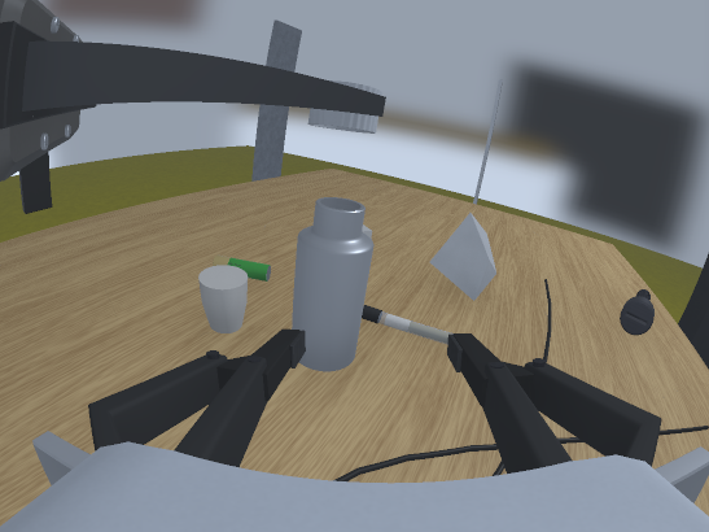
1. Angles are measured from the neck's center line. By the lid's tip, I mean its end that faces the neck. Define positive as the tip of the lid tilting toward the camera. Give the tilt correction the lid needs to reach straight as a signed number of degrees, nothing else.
-6
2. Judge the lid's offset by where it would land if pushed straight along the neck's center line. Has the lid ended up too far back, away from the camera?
No
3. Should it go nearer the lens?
No
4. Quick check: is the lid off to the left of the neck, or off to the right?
It's off to the left.
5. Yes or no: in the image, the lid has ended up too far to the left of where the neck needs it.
Yes
